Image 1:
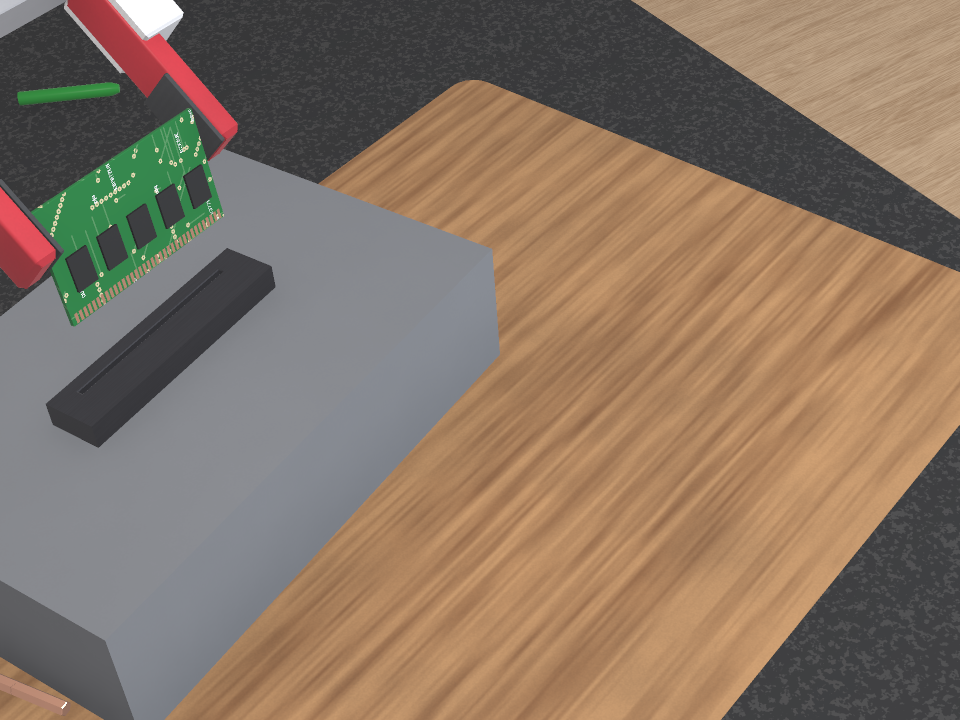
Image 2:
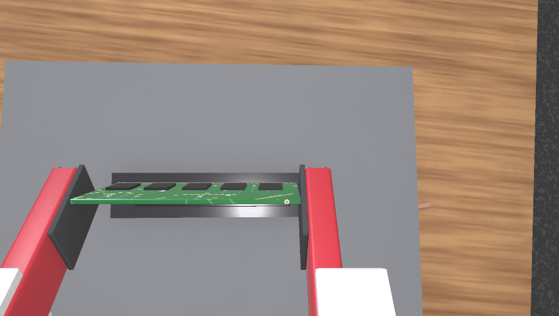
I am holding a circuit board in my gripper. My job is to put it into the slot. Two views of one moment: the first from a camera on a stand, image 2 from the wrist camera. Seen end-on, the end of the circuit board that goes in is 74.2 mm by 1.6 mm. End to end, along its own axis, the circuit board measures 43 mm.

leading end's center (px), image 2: (207, 184)
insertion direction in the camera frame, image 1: [0.06, 0.73, 0.68]
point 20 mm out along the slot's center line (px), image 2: (208, 203)
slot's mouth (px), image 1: (153, 329)
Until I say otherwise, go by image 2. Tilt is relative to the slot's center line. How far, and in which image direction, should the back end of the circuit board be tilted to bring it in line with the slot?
4° to the right
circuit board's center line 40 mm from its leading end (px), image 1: (115, 165)
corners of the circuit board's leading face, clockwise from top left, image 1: (74, 323), (218, 217), (221, 218), (77, 324)
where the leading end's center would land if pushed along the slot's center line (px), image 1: (169, 336)
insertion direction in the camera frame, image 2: [-0.06, 0.11, 0.99]
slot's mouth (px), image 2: (212, 203)
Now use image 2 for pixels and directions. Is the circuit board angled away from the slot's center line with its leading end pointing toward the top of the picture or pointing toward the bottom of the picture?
up
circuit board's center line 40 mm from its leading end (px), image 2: (187, 200)
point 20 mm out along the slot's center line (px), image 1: (141, 286)
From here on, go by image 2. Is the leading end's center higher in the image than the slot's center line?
yes
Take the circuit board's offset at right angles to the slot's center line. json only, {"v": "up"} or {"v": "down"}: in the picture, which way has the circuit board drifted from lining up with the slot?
{"v": "up"}
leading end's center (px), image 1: (151, 268)
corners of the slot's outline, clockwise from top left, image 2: (137, 202), (286, 201), (287, 205), (137, 206)
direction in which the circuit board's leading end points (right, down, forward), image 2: [0.00, -0.07, 1.00]
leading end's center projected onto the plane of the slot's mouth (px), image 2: (213, 187)
